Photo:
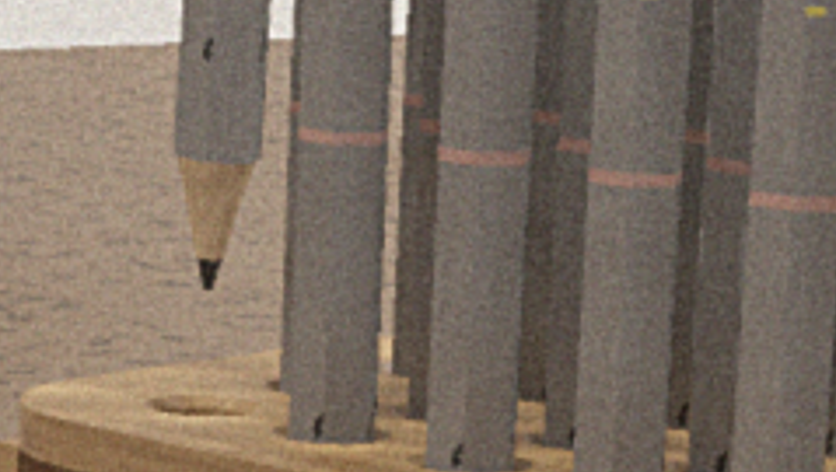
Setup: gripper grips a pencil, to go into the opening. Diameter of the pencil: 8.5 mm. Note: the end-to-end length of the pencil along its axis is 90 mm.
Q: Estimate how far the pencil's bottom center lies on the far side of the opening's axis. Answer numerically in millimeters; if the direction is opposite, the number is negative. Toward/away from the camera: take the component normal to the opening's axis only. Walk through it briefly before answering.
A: Bottom at [207, 290], opening at [202, 405]
Gap along the axis ≈ 11.7 mm
Pushed straight in, it lands at [203, 412]
Its miss has a component of 7.0 px closer to the camera
Scale that way ≈ 1.94 px/mm
Offset = 7.0 / 1.94 = 3.6 mm
So: -3.6
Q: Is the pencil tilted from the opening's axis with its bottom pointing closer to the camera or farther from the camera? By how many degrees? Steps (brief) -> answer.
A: If it were straight, the pencil would be seen about 81° from end-on
It's seen about 78° from end-on
Its upper end leans 81 - 78 = 3° closer to the camera, so its bottom points farther from the camera
So: Farther, 3°
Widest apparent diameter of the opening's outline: 96 px
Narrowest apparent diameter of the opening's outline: 18 px
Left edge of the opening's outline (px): [154, 404]
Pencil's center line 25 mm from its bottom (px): [225, 21]
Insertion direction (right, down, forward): [-0.04, 0.97, 0.25]
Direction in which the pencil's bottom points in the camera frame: [-0.08, 0.95, 0.30]
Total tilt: 4°
